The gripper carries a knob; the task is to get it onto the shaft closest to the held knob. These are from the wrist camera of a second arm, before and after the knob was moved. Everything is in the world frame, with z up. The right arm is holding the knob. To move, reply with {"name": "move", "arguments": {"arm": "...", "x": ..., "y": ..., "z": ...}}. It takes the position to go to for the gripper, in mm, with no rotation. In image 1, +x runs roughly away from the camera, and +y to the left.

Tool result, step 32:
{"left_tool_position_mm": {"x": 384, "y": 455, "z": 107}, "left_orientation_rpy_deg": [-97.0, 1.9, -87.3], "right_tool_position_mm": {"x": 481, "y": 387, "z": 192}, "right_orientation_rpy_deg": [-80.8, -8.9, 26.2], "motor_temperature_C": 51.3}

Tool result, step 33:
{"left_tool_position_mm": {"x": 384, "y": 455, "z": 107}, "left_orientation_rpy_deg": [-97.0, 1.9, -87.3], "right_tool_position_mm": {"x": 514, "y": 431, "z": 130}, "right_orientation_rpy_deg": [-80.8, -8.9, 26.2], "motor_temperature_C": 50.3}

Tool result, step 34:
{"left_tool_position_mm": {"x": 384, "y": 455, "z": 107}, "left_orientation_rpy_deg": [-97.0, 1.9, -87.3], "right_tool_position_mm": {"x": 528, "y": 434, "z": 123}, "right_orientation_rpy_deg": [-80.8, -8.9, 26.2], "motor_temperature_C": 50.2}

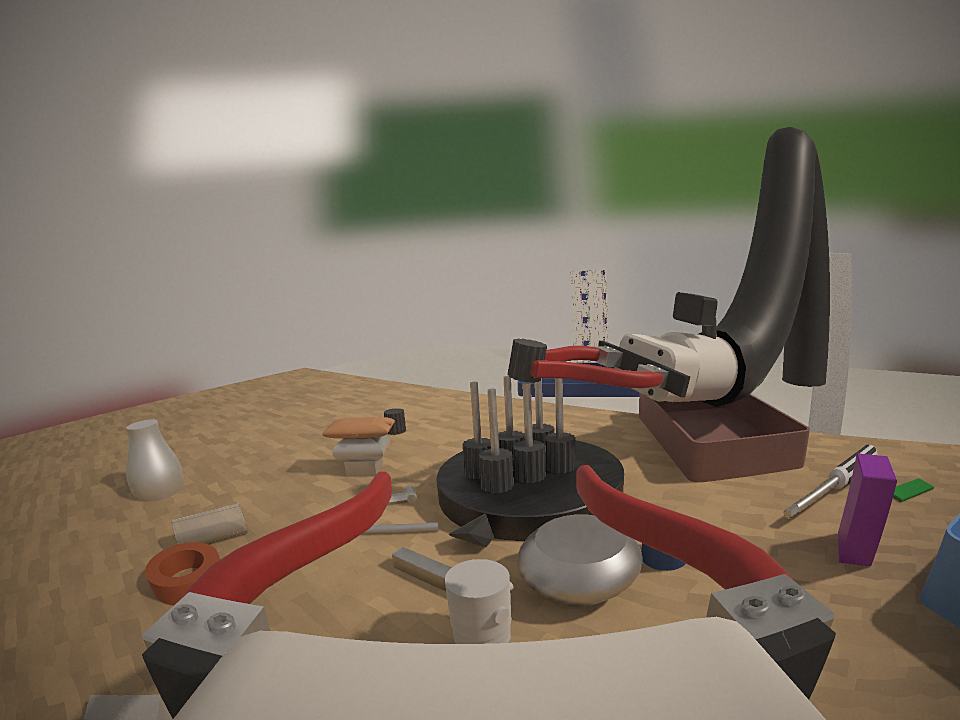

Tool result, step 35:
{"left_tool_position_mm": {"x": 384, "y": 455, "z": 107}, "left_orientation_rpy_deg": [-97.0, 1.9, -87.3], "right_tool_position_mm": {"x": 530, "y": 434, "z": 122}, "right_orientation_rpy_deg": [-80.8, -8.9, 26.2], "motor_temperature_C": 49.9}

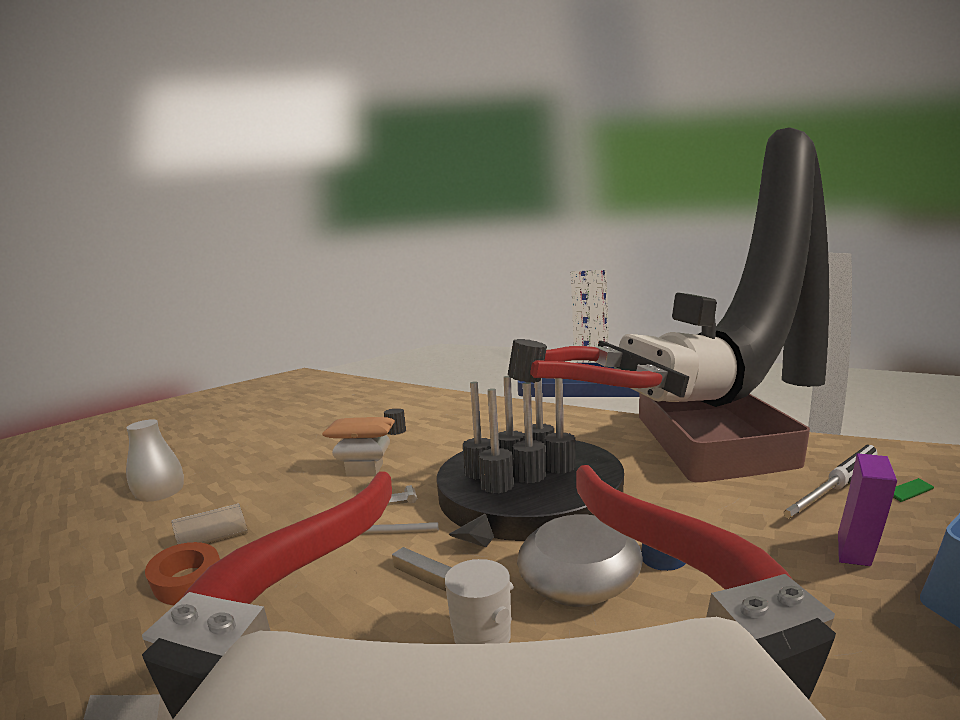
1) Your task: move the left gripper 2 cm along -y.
{"name": "move", "arguments": {"arm": "left", "x": 384, "y": 435, "z": 107}}
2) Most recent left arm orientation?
[-97.0, 1.9, -87.3]
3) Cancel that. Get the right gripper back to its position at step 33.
{"name": "move", "arguments": {"arm": "right", "x": 514, "y": 431, "z": 130}}
